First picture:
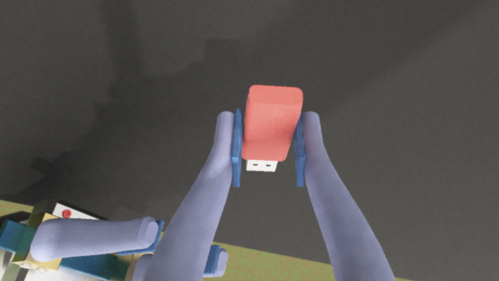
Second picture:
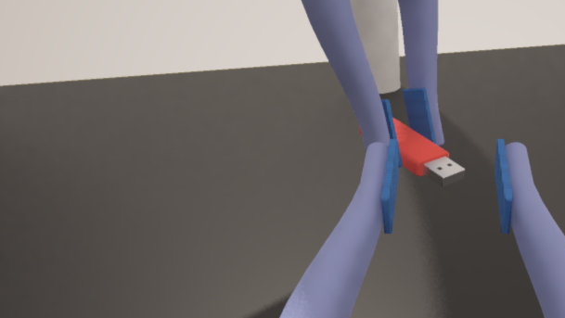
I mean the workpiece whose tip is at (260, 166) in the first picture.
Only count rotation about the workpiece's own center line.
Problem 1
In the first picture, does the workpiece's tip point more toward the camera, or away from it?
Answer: Away
